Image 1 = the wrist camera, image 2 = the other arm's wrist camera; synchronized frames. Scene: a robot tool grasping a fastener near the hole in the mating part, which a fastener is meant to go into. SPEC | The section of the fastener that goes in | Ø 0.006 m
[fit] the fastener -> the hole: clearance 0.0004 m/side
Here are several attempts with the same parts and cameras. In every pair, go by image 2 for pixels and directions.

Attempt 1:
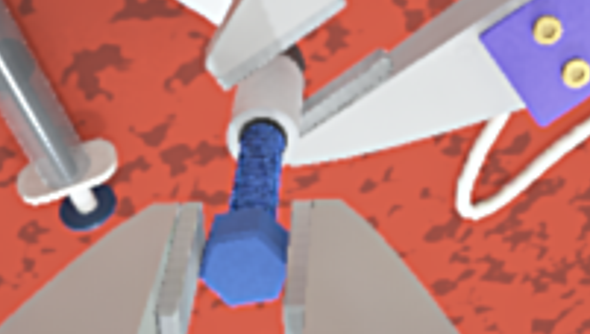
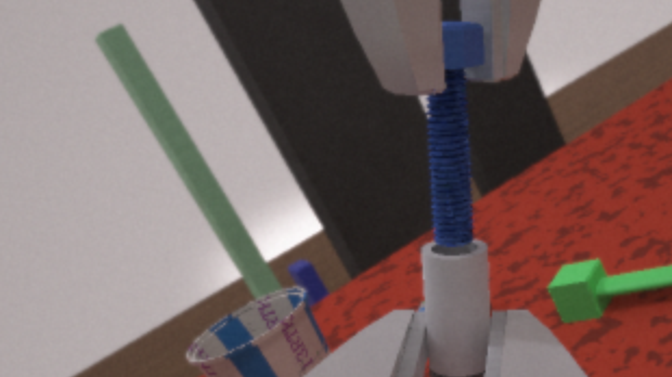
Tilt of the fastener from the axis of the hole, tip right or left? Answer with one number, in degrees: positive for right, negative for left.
0

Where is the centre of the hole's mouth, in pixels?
x=454, y=248

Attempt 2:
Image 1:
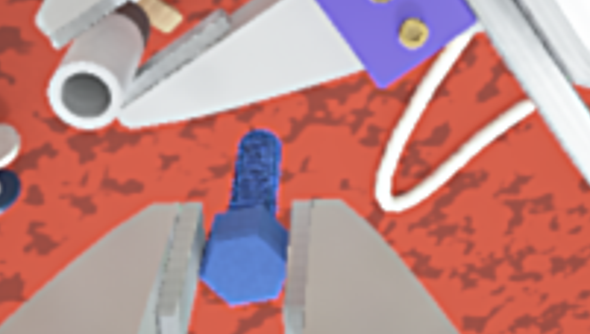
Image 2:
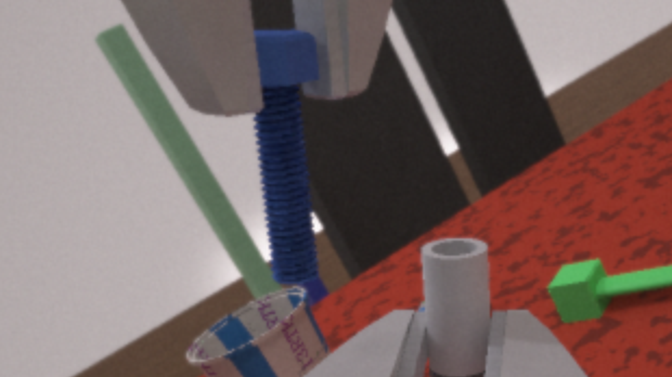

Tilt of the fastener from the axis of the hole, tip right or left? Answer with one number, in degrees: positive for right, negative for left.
0

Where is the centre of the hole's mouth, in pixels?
x=454, y=248

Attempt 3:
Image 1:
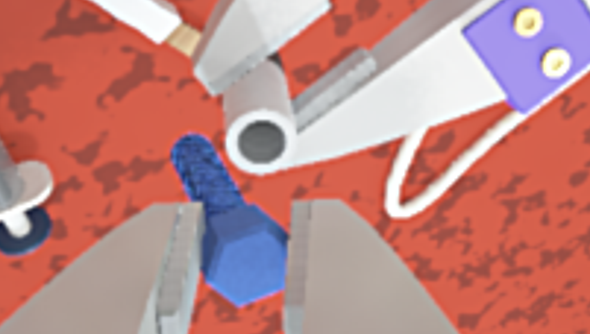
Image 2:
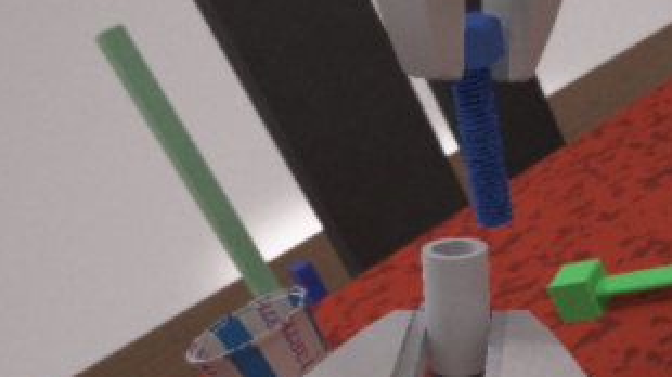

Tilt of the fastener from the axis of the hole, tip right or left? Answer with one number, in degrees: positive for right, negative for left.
7

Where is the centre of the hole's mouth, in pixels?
x=454, y=248

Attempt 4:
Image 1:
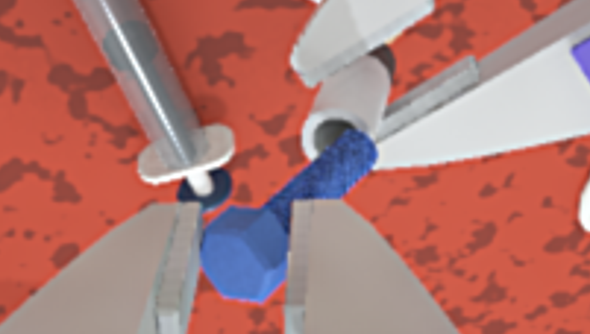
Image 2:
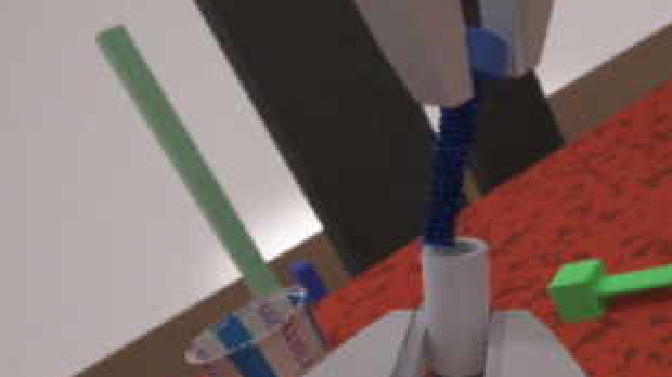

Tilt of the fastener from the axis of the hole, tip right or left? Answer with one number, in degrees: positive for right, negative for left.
-12

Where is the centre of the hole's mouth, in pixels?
x=454, y=248
